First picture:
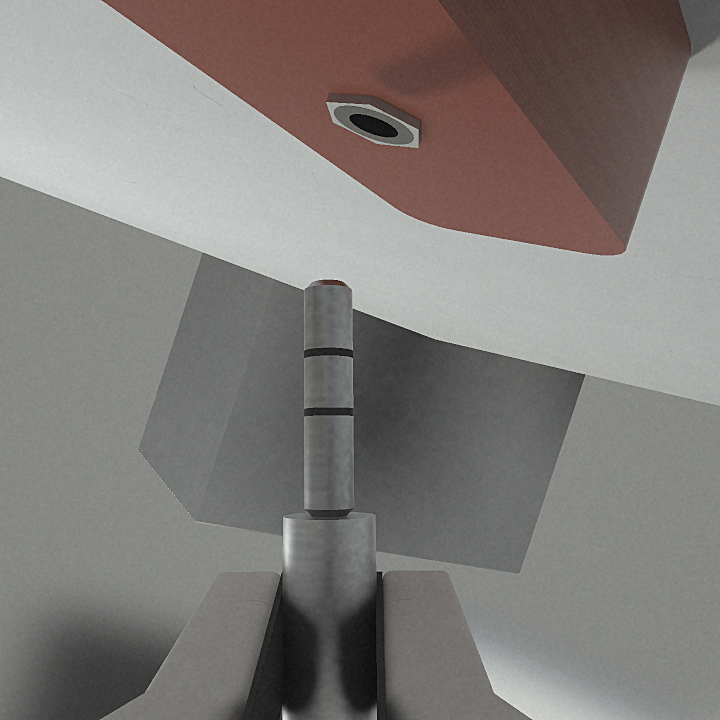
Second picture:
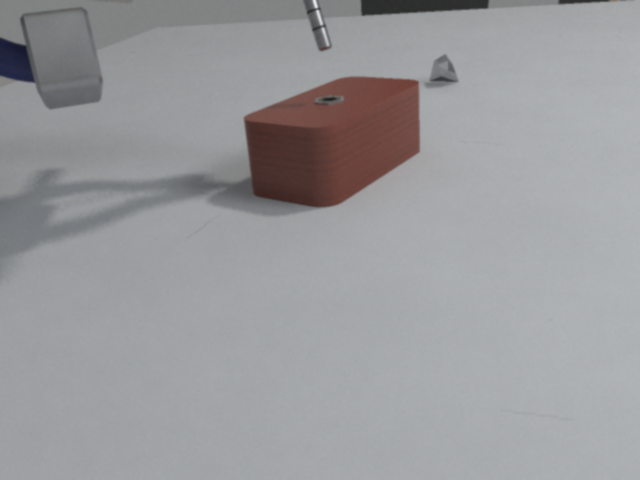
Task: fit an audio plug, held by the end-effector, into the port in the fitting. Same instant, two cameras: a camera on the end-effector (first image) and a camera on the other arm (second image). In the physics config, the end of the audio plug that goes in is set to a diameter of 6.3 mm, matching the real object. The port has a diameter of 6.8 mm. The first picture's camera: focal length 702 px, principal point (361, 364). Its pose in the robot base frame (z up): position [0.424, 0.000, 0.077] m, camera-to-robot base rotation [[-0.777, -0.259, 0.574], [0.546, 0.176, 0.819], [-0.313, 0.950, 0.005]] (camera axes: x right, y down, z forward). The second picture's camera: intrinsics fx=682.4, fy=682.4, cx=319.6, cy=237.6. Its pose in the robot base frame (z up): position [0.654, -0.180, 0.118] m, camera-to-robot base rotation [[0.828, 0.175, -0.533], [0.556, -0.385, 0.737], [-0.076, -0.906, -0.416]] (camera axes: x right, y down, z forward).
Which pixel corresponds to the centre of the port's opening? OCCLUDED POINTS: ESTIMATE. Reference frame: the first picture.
(373, 125)
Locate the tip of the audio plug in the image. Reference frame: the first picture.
(328, 283)
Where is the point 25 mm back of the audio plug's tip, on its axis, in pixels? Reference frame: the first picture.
(329, 475)
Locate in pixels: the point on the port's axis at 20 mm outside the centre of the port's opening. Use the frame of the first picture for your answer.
(326, 270)
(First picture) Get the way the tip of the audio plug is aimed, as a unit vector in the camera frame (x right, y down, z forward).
[-0.01, -0.99, 0.12]
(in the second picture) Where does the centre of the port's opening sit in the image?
(329, 99)
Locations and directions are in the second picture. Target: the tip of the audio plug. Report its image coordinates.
(325, 49)
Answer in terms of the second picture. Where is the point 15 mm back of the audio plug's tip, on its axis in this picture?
(315, 15)
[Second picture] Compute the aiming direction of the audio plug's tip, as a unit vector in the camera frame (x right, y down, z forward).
[0.31, 0.94, 0.15]
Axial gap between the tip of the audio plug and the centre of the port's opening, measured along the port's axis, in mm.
21 mm
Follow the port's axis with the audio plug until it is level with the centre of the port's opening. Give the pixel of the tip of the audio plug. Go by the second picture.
(329, 98)
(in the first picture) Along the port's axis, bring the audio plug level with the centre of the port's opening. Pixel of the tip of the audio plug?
(379, 128)
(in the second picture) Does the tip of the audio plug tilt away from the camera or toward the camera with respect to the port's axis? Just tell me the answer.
Toward
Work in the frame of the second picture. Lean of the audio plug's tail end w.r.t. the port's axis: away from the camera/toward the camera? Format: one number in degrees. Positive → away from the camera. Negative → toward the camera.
15
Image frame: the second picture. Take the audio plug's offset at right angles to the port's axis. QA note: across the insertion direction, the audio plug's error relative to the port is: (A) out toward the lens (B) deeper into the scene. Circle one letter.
B
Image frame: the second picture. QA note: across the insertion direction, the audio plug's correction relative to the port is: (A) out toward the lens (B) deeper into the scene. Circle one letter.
A
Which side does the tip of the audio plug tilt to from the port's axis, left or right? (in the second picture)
Right
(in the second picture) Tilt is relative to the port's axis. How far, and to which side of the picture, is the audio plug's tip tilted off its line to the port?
14° to the right
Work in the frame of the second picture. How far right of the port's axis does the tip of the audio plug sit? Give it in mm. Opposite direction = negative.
0
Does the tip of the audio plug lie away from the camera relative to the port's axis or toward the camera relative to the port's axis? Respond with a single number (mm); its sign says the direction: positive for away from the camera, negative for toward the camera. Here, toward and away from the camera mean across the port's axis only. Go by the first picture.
0
